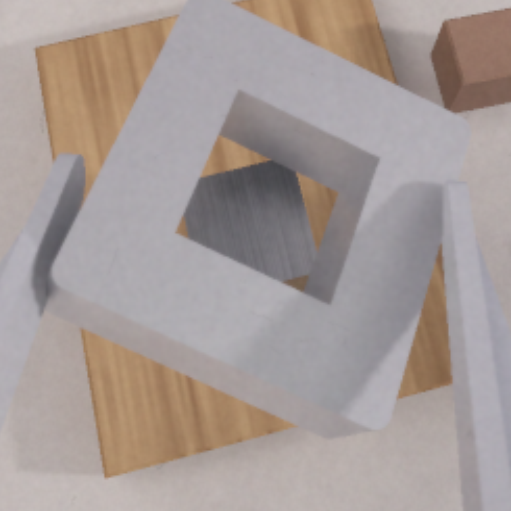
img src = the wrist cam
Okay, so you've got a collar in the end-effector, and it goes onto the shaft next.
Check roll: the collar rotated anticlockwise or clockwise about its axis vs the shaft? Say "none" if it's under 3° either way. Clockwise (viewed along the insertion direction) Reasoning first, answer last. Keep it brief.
Across its bottom, its midline runs from [108, 159] to [386, 290]
Matched to the shaft, that would run from [94, 254] to [386, 200]
So it's rolled about 36° clockwise
So: Clockwise
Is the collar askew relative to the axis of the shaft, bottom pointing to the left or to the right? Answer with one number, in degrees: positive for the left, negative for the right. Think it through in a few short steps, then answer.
Bottom at [249, 225]
10 mm back along its center line: [266, 209]
If it were straight, that would be at [246, 214]
The difference has a component of 19.6 px to the right
At about 6.55 px/mm, that's 19.6 / 6.55 = 3.0 mm
Its top leans asin(3.0 / 10) = 17° that way, so its bottom points to the left
So: +17
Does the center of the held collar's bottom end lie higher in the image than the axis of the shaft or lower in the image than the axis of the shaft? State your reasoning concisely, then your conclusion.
Bottom at [249, 225], shaft at [248, 226]
Gap along the axis ≈ 18.3 mm
Pushed straight on, it lands at [253, 244]
Its miss has a component of 18.1 px toward the bottom of the picture
Scale that way ≈ 5.61 px/mm
Offset = 18.1 / 5.61 = 3.2 mm
So: Lower
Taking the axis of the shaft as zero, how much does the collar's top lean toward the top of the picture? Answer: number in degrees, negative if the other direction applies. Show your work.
Bottom at [249, 225]
10 mm back along its center line: [266, 209]
If it were straight, that would be at [246, 214]
The difference has a component of 5.4 px toward the top of the picture
At about 6.55 px/mm, that's 5.4 / 6.55 = 0.8 mm
Its top leans asin(0.8 / 10) = 5° that way, so its bottom points toward the bottom of the picture
So: +5
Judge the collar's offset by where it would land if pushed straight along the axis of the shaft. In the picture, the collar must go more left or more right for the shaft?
More left
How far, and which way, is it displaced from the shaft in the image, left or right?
0.9 mm right
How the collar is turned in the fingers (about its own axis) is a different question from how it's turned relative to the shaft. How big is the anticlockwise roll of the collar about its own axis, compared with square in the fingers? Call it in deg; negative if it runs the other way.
-16
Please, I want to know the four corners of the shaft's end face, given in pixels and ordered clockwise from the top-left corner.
[177, 183], [291, 155], [321, 271], [202, 302]
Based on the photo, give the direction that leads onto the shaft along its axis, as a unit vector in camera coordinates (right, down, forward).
[0.00, 0.38, 0.93]
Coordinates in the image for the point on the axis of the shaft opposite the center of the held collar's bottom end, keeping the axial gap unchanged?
[243, 206]
